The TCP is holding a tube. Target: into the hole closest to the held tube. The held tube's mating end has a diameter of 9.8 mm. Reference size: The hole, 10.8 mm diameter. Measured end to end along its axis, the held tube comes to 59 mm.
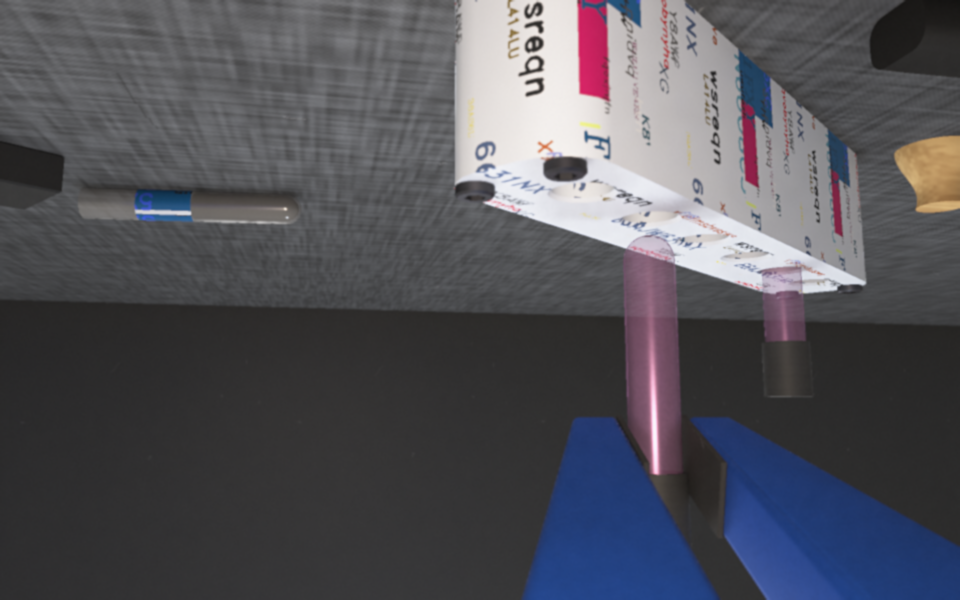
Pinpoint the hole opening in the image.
(650, 219)
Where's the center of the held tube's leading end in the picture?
(648, 235)
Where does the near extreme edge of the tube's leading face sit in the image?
(648, 234)
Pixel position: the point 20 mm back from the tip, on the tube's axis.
(651, 337)
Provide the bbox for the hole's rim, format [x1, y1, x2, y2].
[622, 212, 678, 226]
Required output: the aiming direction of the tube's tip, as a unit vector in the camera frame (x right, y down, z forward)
[0.00, -0.99, 0.15]
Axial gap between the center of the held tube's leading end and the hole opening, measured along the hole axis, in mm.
3 mm
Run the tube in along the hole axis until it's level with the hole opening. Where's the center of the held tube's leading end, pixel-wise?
(647, 220)
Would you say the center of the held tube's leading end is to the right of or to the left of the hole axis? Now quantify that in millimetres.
0 mm
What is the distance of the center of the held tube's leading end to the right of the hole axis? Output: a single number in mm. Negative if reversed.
0
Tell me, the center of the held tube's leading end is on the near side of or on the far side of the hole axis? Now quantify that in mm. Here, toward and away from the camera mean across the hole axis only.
1 mm to the far side
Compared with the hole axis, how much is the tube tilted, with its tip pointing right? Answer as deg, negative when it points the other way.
0
